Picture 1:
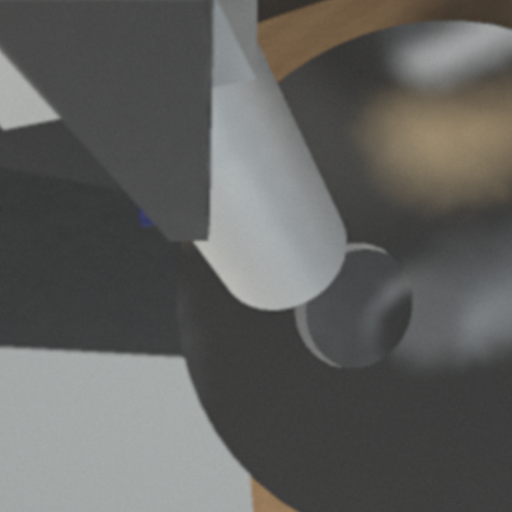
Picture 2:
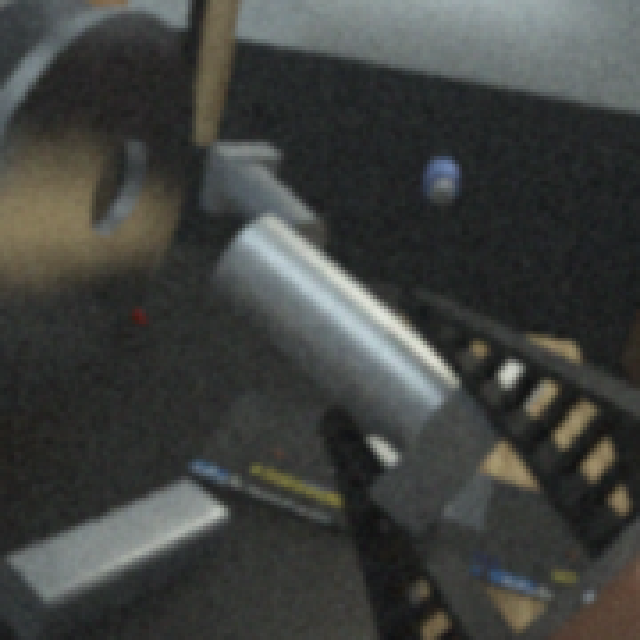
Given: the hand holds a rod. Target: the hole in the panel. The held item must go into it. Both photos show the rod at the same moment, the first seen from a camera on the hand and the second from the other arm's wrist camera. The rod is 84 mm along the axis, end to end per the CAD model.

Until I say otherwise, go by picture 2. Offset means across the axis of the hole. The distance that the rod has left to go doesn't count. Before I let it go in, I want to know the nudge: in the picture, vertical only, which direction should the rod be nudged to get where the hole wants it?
Up
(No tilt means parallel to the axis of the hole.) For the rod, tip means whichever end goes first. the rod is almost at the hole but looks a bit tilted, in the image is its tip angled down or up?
its tip is angled up.
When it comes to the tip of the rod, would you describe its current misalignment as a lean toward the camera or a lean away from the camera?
Away
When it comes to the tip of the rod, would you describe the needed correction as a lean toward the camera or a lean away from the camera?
Toward
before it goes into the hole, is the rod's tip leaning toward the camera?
no
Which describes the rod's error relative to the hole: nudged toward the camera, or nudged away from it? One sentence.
It's nudged toward the camera.
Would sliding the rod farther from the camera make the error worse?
No
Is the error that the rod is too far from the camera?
No
